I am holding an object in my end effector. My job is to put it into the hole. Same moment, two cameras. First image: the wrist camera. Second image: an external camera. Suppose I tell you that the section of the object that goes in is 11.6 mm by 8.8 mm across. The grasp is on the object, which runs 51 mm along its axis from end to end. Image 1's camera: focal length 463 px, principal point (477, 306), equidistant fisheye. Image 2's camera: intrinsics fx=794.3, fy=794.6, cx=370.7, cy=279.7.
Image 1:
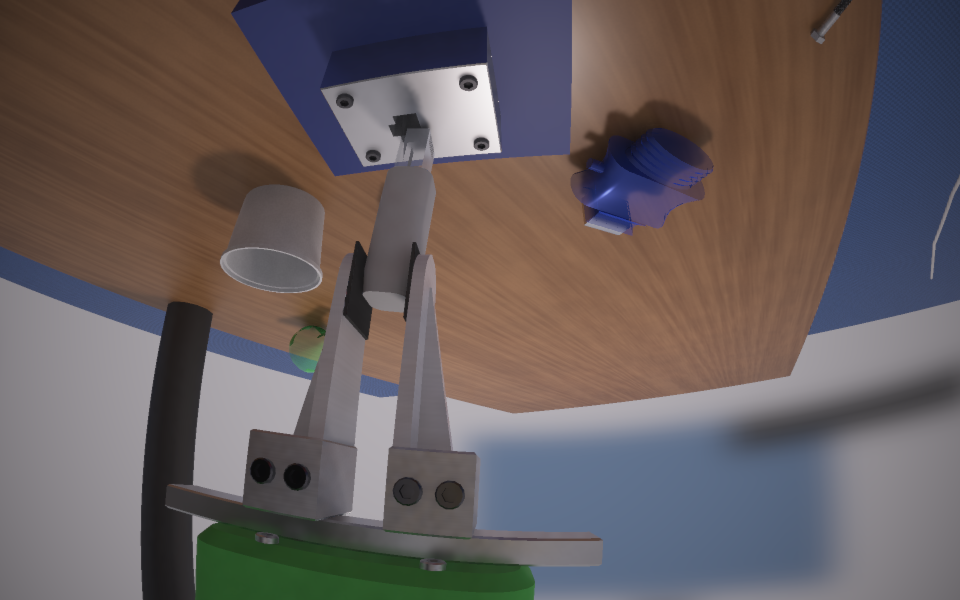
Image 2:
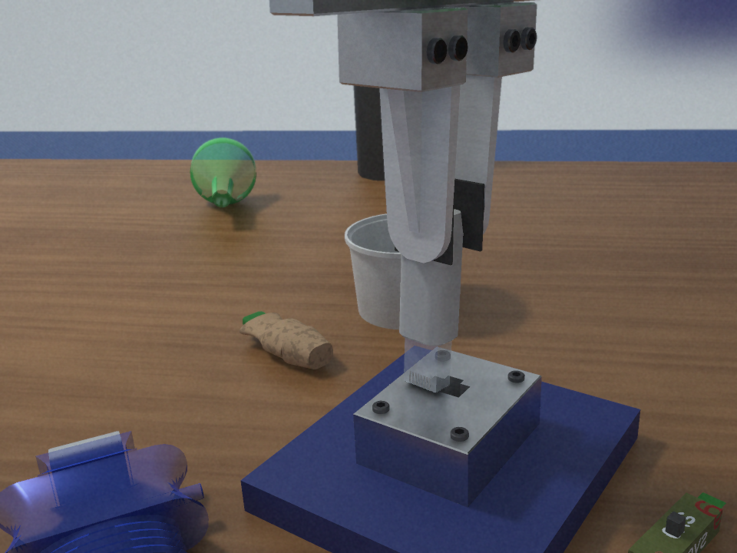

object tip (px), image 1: (421, 140)
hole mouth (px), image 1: (409, 128)
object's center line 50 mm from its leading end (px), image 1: (388, 298)
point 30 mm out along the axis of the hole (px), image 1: (399, 215)
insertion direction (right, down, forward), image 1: [0.01, -0.93, 0.36]
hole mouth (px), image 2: (446, 386)
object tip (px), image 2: (426, 383)
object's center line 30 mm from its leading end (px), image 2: (430, 285)
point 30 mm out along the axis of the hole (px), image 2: (445, 291)
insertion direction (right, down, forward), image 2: [0.04, 0.92, 0.40]
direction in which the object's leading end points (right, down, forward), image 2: [-0.01, 0.95, 0.32]
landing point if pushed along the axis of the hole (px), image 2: (426, 385)
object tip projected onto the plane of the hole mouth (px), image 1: (421, 139)
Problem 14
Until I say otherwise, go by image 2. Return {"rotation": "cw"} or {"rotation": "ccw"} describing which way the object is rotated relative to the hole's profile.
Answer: {"rotation": "cw"}
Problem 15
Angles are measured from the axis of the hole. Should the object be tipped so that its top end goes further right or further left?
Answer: left
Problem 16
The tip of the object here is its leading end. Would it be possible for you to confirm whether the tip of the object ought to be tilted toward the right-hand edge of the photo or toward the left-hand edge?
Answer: It ought to be tilted toward the right-hand edge.
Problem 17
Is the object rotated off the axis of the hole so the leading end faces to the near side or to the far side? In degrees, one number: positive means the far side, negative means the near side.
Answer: -4.8
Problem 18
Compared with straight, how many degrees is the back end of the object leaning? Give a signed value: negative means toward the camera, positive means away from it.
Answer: +4.8°
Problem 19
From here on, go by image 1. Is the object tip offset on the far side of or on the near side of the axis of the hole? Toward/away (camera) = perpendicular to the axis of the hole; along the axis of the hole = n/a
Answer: far side
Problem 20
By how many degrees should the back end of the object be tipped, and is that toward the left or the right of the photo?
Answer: 5.4°, toward the right.
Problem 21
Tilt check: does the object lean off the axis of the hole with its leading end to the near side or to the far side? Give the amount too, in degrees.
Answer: near side, 1.8°
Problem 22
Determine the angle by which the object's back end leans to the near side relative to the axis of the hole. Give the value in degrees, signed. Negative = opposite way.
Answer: -1.8
